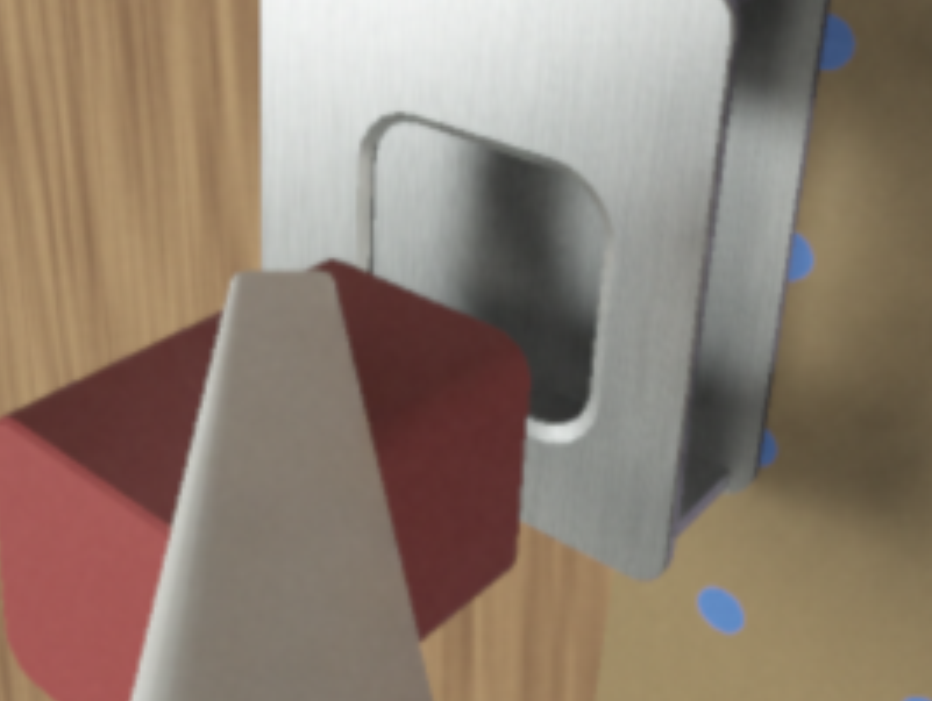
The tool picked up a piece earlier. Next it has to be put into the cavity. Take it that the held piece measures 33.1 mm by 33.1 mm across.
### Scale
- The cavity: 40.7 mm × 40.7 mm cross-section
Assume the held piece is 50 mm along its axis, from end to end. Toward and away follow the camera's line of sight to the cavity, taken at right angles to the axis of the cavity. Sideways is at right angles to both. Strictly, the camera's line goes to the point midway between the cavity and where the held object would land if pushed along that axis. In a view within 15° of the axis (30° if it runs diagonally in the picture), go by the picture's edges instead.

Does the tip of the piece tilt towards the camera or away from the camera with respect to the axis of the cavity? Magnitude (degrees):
1° towards
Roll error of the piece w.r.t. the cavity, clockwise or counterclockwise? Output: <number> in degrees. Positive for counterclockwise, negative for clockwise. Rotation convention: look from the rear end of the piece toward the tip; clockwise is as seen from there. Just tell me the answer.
0
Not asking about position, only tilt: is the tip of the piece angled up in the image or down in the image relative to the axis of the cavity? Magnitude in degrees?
1° down
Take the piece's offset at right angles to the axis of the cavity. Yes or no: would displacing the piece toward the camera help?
No
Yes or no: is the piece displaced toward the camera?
Yes
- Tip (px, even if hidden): [414, 410]
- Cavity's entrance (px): [472, 275]
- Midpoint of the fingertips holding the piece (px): [282, 456]
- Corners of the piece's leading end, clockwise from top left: [320, 251], [531, 344], [514, 579], [318, 465]
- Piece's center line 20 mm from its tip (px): [301, 482]
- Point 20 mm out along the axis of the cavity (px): [387, 326]
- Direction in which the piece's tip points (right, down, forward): [0.70, -0.25, 0.67]
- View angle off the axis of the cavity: 43°
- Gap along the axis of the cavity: 34.9 mm
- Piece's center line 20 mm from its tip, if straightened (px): [305, 485]
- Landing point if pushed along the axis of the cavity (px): [568, 306]
